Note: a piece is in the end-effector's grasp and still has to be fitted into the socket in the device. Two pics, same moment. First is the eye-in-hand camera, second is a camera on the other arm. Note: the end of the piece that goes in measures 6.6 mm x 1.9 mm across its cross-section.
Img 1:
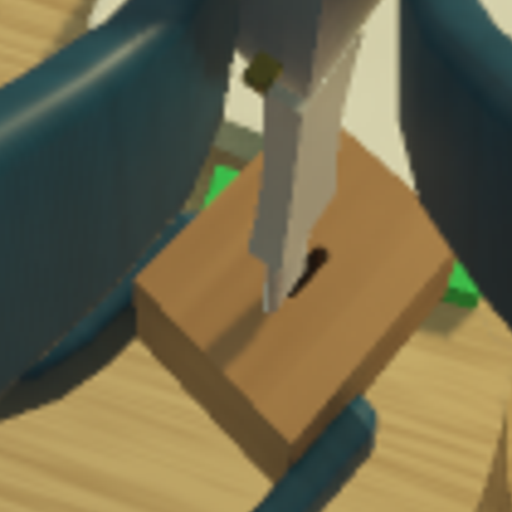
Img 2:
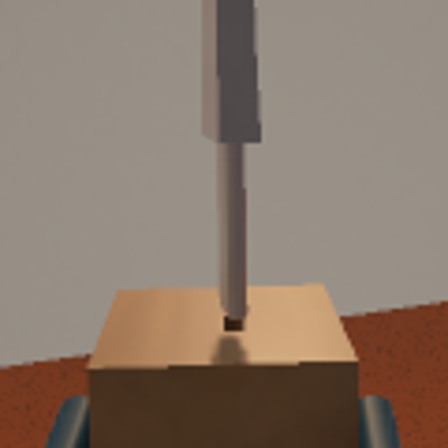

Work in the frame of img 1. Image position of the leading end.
x=283, y=287

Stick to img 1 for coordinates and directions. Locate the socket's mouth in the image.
x=305, y=270

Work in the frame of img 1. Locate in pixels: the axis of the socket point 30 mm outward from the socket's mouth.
x=326, y=145

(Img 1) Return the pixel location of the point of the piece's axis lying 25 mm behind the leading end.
x=297, y=184

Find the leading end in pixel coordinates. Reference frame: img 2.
x=233, y=311

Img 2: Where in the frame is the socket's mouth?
x=234, y=322

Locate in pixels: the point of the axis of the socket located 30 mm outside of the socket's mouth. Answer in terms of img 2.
x=228, y=17

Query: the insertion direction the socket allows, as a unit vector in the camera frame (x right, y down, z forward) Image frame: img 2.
[0.01, 0.98, 0.19]

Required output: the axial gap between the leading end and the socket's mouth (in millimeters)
2.2 mm

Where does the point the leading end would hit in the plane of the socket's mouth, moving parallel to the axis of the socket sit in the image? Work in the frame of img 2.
x=233, y=332

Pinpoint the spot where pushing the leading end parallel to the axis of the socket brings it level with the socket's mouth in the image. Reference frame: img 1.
x=281, y=294

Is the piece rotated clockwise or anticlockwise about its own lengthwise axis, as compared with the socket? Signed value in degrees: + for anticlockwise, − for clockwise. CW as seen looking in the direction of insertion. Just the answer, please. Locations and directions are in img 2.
9

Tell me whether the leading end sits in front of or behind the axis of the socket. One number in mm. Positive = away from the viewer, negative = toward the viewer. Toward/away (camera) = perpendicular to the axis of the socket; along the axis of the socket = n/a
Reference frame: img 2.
-3.7

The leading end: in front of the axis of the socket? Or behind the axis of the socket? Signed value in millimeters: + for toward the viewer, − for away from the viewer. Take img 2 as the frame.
3.7

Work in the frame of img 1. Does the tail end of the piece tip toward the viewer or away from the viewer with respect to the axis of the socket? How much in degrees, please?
0°
